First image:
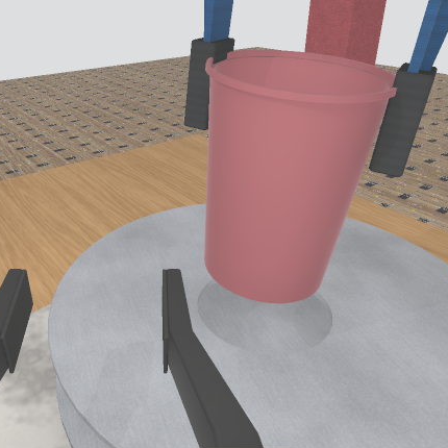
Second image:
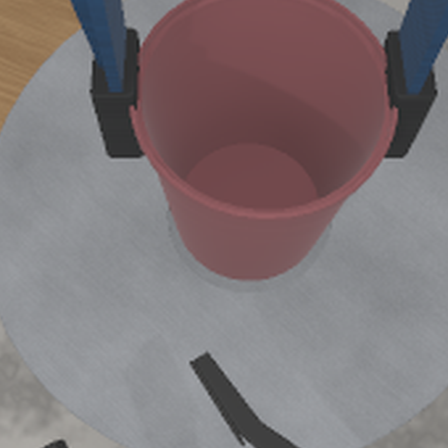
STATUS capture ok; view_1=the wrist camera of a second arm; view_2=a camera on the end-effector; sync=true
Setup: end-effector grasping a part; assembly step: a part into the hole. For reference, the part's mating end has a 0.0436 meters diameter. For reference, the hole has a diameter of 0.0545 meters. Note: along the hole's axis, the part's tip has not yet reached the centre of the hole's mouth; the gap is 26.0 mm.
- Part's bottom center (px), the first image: [262, 264]
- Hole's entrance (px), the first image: [263, 306]
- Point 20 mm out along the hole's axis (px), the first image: [267, 266]
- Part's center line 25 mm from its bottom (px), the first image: [273, 206]
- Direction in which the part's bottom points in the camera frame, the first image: [-0.04, 0.88, 0.48]
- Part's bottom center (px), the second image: [248, 209]
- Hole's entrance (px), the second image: [249, 212]
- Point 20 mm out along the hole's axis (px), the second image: [247, 190]
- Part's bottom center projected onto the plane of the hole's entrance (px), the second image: [251, 236]
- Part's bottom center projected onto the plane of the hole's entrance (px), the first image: [257, 318]

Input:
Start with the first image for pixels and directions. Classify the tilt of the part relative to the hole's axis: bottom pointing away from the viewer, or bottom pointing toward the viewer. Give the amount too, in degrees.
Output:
2 deg away

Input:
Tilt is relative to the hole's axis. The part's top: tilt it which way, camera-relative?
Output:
Away from the camera.

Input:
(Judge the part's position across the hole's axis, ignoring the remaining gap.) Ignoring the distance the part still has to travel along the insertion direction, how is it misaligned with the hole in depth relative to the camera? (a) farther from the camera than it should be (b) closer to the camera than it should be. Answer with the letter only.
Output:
b

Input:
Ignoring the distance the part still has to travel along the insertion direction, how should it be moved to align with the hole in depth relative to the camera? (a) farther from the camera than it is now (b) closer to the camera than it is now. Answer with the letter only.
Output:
a

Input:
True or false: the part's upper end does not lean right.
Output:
false

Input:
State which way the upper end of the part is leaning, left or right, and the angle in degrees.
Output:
Right, 4 degrees

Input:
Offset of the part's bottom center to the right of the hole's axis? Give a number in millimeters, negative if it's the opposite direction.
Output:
-1.9

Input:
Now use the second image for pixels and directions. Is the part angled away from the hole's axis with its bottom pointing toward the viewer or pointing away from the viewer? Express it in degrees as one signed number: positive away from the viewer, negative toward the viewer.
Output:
+1
